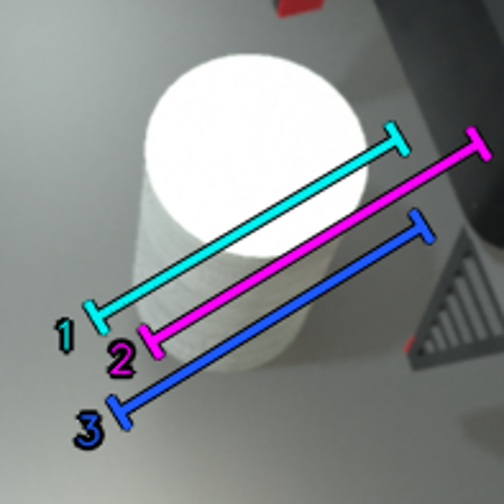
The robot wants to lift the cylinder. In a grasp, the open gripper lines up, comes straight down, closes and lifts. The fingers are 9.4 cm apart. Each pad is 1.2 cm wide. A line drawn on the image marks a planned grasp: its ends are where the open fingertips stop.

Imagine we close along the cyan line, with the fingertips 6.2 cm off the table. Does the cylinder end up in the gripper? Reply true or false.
true
